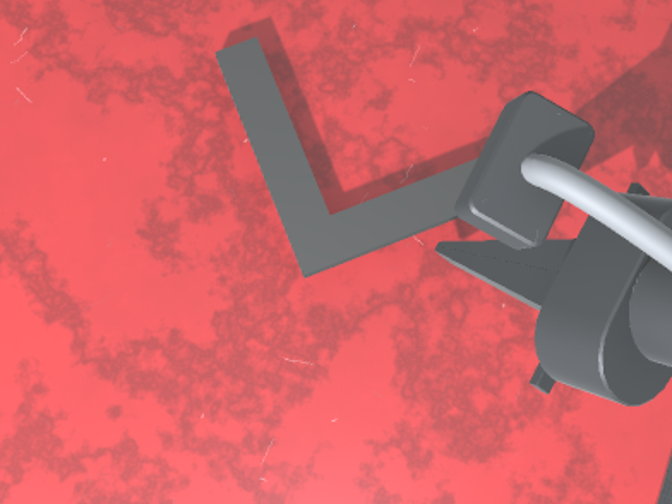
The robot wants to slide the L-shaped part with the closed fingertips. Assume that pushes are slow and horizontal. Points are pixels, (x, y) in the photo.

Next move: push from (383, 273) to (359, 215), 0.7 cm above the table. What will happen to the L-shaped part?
It slides along with almost no turn.

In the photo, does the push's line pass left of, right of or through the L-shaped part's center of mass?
Through it

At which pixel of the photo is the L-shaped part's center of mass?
(341, 176)
